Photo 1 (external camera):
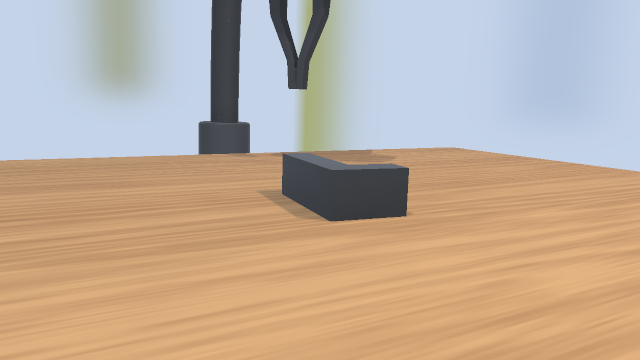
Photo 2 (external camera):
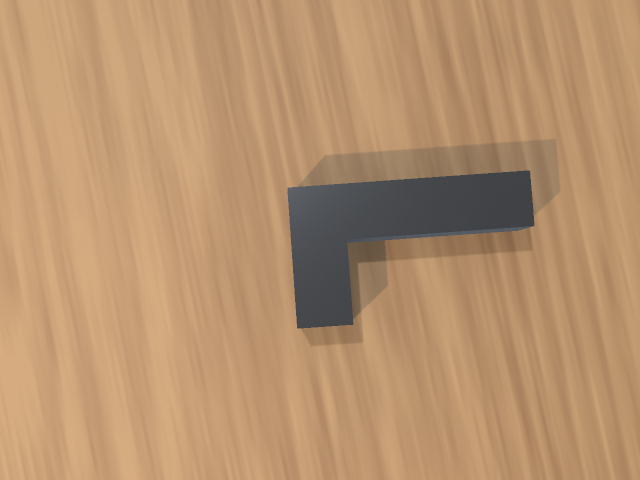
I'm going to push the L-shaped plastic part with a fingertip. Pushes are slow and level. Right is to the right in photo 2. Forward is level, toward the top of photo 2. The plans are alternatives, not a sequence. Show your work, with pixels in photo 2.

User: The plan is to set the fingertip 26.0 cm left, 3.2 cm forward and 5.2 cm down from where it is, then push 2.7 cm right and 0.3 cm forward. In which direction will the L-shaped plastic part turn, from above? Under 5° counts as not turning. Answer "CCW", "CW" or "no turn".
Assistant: Center of mass: (385, 229)
Path: (243, 245) to (321, 235)
The line of the push goes through the center of mass.
That leaves almost no lever to turn it.
Answer: no turn

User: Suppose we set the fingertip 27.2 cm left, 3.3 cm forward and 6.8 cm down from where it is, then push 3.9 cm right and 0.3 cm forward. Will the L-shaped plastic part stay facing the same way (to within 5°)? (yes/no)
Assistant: Center of mass: (385, 229)
Path: (210, 244) to (321, 236)
The line of the push goes through the center of mass.
That leaves almost no lever to turn it.
Answer: yes

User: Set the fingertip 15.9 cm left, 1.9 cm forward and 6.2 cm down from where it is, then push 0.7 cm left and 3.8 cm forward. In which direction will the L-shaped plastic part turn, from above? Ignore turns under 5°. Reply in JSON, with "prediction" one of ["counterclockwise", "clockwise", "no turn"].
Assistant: Center of mass: (385, 229)
Path: (532, 281) to (511, 171)
Looking along the push, its line passes 4.8 cm right of the center of mass.
Pushing on the right turns it counterclockwise.
Answer: {"prediction": "counterclockwise"}

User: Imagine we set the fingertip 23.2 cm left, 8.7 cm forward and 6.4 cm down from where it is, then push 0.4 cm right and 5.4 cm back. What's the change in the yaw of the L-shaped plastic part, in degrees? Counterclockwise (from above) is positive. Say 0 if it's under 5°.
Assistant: Center of mass: (385, 229)
Path: (322, 91) to (335, 243)
Looking along the push, its line passes 1.8 cm right of the center of mass.
Pushing on the right turns it counterclockwise.
Answer: 31

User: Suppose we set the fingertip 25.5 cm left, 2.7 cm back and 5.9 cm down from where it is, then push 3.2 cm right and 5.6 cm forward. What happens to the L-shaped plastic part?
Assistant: Center of mass: (385, 229)
Path: (257, 415) to (349, 251)
Looking along the push, its line passes 0.7 cm left of the center of mass.
Pushing on the left turns it clockwise.
Answer: It slides, and turns clockwise by about 10° (seen from above).
